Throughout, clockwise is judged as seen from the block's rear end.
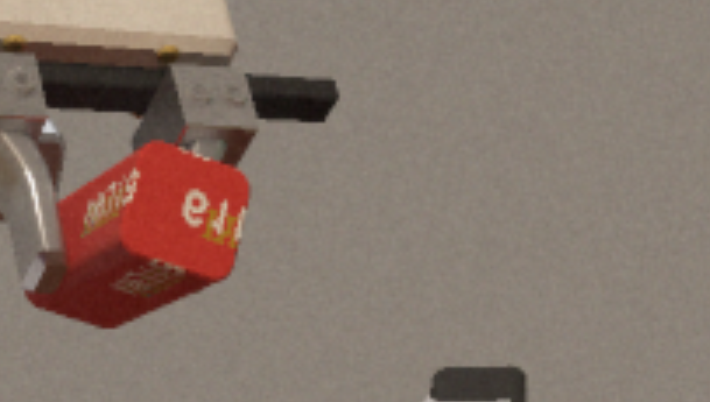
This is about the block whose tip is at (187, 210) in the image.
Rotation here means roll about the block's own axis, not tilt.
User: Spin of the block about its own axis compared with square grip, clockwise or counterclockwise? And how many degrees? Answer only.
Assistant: 18 degrees counterclockwise
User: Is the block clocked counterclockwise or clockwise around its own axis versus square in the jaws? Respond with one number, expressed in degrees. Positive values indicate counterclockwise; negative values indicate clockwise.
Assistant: 18
